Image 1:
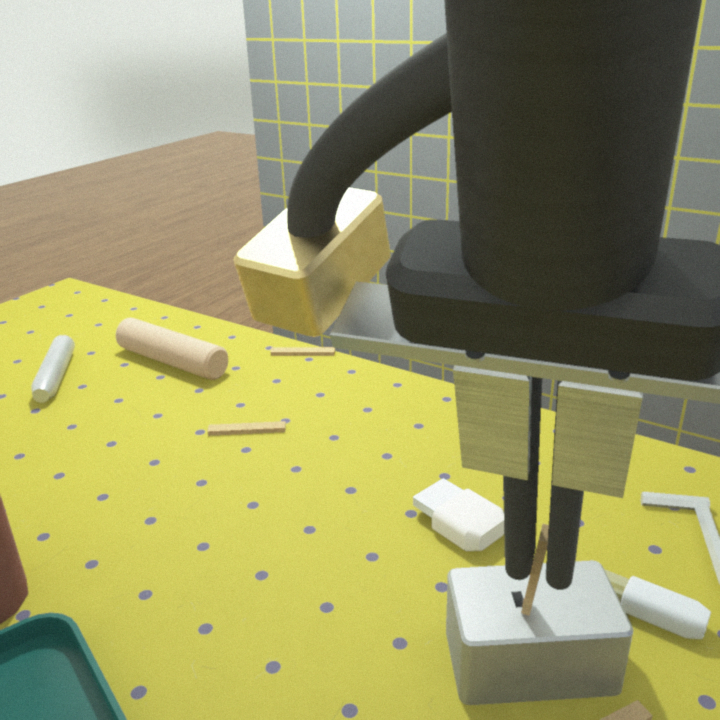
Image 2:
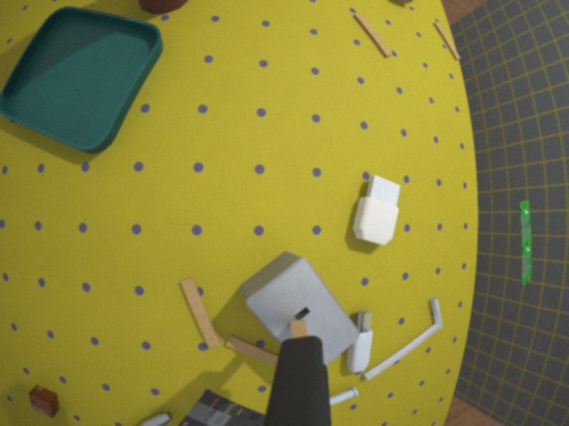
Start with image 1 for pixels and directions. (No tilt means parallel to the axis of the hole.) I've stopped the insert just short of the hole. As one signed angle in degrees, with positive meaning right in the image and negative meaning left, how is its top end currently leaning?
4°
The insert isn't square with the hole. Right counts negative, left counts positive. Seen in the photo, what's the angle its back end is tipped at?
-4°
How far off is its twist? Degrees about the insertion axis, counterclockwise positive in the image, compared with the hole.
-24
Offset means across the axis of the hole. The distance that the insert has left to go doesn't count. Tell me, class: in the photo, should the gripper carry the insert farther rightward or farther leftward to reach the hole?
It should carry it farther leftward.
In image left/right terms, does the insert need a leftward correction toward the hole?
Yes
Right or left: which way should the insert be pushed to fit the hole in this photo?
It should be pushed to the left.
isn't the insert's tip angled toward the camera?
no
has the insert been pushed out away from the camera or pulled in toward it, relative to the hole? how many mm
pulled in toward the camera, 4.1 mm
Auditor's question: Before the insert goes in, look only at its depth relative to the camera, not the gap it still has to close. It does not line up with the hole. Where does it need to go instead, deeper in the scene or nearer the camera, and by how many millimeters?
Deeper in the scene, 4.1 mm
